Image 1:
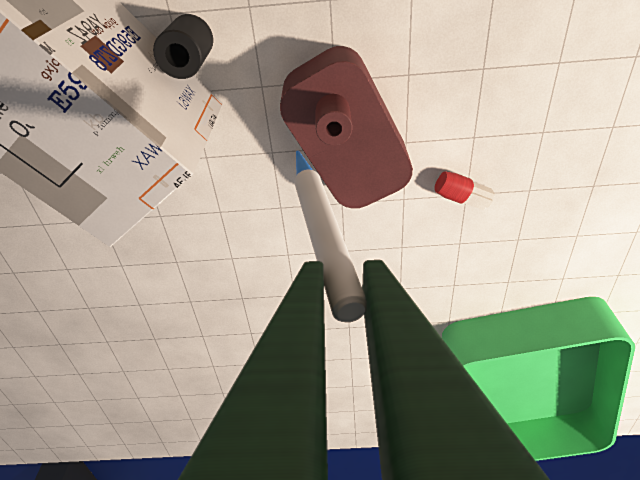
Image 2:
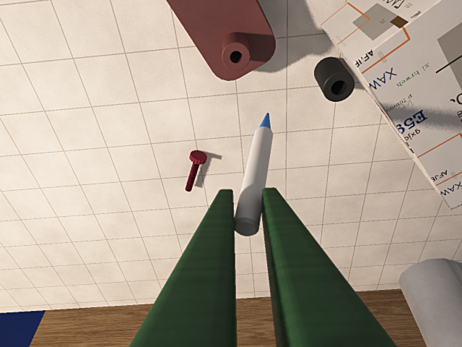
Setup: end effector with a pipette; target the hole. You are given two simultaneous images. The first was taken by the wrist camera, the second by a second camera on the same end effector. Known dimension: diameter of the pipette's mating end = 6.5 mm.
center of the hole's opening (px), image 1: [334, 129]
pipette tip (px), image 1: [297, 152]
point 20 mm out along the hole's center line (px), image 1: [335, 150]
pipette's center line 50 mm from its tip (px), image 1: [327, 240]
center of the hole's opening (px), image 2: [236, 57]
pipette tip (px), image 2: [267, 114]
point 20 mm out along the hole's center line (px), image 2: [236, 70]
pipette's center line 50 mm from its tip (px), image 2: [255, 177]
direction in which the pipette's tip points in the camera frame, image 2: [0.18, -0.60, 0.78]
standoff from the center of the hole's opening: 45.3 mm
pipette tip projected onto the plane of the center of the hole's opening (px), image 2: [260, 77]
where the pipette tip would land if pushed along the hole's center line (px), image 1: [300, 102]

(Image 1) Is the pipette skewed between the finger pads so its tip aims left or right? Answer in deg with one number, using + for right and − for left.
-11

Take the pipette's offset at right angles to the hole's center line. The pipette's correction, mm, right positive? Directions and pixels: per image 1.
14.1 mm

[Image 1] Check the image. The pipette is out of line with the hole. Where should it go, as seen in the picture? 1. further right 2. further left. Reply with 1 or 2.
1

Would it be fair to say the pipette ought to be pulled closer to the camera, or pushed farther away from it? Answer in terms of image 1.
pushed

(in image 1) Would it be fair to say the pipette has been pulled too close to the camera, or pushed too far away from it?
pulled

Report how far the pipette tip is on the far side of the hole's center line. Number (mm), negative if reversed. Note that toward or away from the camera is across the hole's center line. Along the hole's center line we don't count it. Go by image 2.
+14.1

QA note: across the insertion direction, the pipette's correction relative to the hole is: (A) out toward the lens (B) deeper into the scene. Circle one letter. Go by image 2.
A

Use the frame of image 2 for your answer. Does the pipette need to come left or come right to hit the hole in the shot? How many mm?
Left, 12.2 mm

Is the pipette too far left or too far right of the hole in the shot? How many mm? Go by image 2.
Right, 12.2 mm
